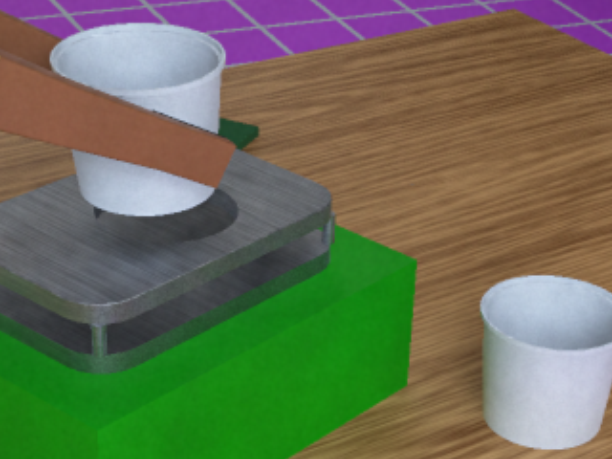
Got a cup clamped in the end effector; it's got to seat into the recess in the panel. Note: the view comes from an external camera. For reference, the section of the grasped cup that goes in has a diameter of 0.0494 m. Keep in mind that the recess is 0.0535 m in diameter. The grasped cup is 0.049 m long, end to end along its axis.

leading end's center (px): (148, 184)
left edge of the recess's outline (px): (93, 208)
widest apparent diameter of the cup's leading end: 136 px
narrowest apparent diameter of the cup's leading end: 61 px
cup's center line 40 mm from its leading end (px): (140, 80)
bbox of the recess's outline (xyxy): [93, 178, 238, 242]
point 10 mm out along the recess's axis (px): (165, 184)
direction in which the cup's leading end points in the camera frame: [-0.05, 0.79, 0.61]

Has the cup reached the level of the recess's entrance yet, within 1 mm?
no
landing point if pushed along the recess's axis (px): (148, 213)
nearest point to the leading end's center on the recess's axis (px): (165, 180)

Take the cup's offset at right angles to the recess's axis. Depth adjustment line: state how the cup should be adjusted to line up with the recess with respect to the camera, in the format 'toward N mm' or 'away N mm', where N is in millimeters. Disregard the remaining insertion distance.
away 3.4 mm

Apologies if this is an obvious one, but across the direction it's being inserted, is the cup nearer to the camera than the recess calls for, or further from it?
nearer

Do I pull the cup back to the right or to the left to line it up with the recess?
right

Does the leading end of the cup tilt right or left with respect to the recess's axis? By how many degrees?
right, 2°
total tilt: 3°
